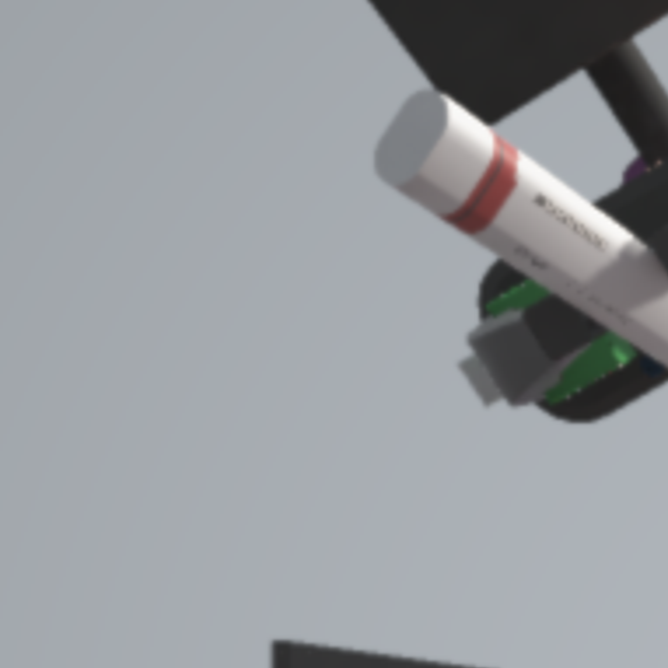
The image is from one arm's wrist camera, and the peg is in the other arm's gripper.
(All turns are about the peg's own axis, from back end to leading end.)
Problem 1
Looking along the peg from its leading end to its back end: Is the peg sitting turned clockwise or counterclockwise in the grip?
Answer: Counterclockwise
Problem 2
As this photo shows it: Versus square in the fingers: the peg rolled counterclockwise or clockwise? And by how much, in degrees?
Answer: Counterclockwise, 23 degrees
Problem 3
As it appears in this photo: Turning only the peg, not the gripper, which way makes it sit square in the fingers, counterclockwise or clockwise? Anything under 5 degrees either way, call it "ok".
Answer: Clockwise
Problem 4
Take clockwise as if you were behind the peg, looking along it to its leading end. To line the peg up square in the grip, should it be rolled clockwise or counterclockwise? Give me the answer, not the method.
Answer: Counterclockwise
